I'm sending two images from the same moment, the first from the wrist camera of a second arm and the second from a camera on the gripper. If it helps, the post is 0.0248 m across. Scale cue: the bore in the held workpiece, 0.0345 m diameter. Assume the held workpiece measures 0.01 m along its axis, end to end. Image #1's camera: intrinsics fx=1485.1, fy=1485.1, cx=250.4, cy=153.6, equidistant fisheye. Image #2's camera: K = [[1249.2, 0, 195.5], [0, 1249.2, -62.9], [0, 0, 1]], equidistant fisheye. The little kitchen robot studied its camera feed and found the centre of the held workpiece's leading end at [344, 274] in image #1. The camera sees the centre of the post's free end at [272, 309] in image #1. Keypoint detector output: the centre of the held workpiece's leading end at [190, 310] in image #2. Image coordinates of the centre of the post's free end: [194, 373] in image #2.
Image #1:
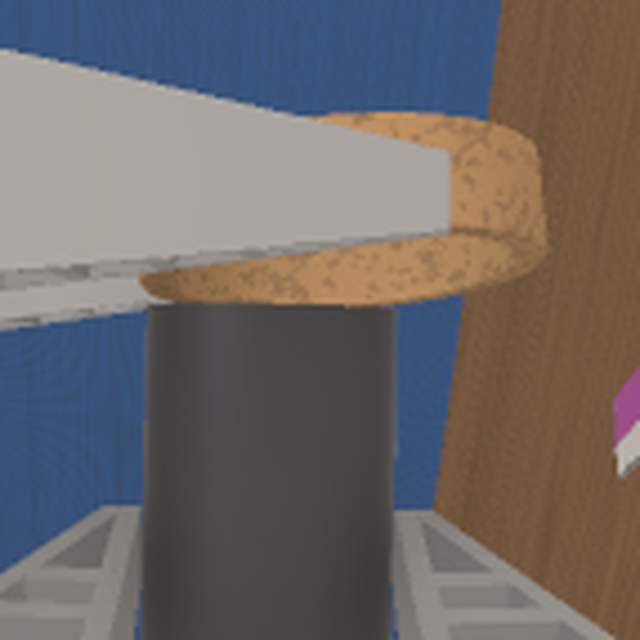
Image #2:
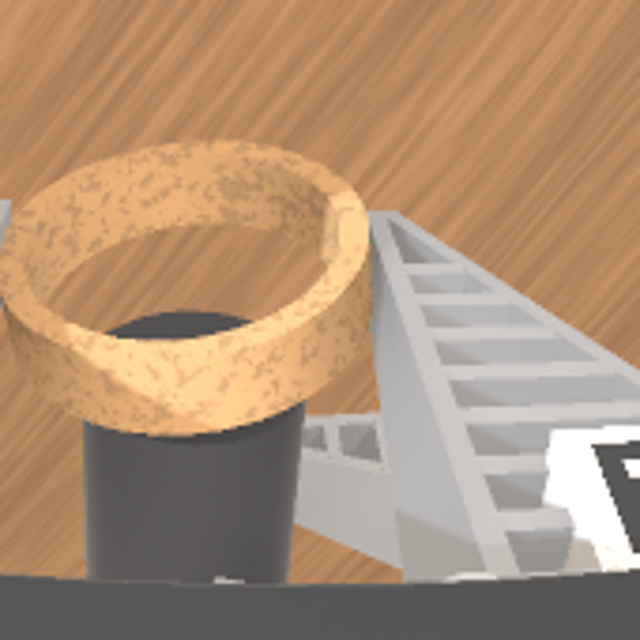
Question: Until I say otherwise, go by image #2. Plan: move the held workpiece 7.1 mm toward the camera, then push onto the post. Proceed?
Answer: Not yet. Tilt the held workpiece's tail end 8° right and 5° away from the camera, pivoting on its leading end. Then make that move, and slide it straight on.
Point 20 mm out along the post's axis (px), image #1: [275, 109]
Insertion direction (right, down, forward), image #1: [-0.02, 0.99, -0.15]
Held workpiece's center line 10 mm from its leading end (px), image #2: [180, 239]
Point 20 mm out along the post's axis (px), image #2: [200, 216]
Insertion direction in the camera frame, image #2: [-0.03, 0.96, 0.29]
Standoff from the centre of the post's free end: 3.6 mm
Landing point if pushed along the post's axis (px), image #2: [190, 336]
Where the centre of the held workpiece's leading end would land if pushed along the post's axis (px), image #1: [343, 310]
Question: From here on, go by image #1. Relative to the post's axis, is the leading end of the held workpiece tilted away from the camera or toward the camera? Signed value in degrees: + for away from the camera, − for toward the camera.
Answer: -8
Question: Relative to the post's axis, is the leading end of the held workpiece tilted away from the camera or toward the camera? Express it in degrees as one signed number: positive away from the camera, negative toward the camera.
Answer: -8
